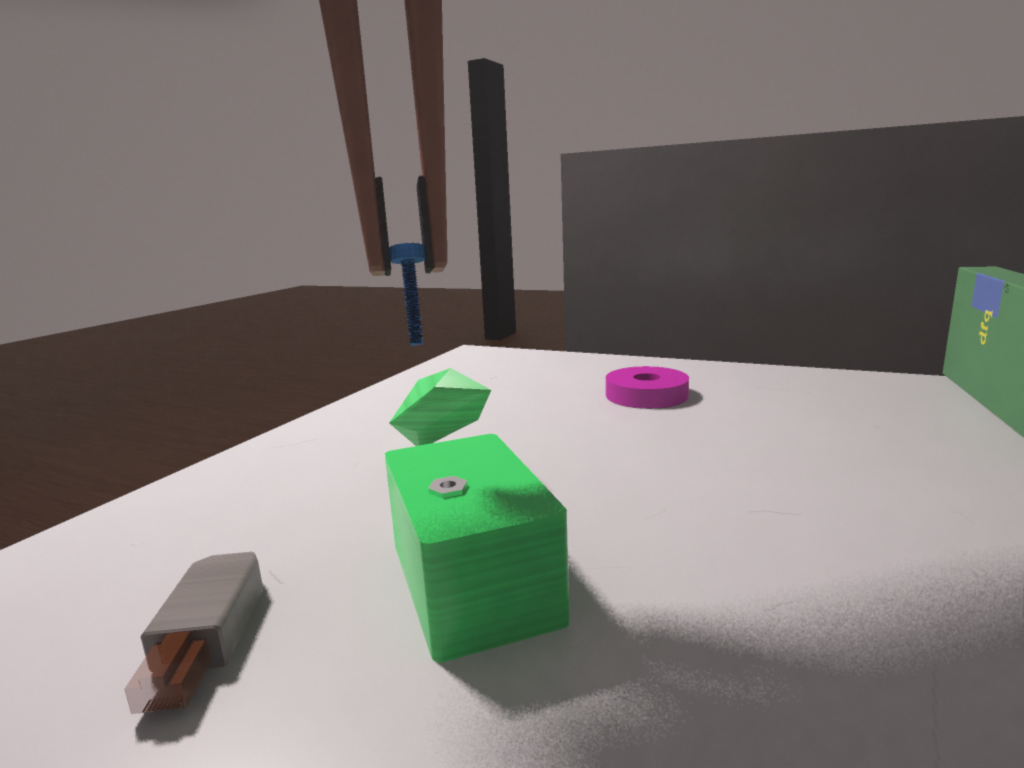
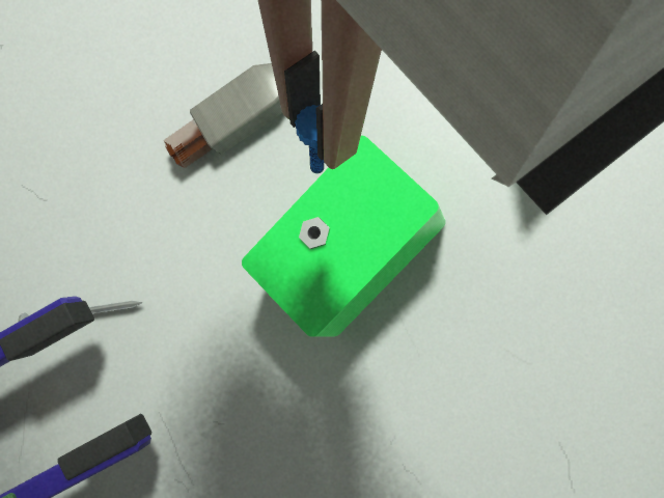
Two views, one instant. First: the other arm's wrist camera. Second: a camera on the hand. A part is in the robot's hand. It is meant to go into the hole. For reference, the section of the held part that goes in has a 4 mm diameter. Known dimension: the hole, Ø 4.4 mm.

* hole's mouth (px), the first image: (447, 484)
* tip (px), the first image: (416, 344)
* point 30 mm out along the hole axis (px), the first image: (438, 374)
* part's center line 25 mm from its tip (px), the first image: (407, 252)
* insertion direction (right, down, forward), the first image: [0.05, 0.96, 0.28]
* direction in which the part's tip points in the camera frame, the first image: [0.10, 0.99, 0.00]
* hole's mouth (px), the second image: (314, 232)
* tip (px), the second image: (317, 167)
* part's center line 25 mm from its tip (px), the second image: (315, 125)
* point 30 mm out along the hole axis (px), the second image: (286, 217)
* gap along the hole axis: 34.7 mm
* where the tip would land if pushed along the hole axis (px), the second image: (344, 192)
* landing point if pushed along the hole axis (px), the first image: (427, 463)

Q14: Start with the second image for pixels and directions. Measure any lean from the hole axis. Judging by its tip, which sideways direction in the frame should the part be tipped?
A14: Right

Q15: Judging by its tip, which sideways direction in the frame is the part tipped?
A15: Left

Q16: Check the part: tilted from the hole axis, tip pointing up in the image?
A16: no

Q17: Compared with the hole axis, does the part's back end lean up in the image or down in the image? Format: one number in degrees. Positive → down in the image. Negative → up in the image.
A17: -10

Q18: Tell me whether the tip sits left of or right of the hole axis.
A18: right

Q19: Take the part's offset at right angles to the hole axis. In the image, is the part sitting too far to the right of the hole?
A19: Yes

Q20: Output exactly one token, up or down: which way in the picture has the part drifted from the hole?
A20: up

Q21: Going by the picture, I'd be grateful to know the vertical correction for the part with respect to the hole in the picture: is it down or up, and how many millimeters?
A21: Down, 12.8 mm

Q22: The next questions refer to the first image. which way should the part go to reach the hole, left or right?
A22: right

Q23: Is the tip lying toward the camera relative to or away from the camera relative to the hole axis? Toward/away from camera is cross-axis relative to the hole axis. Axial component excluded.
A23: away

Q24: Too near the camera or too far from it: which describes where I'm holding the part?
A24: Too far from it.
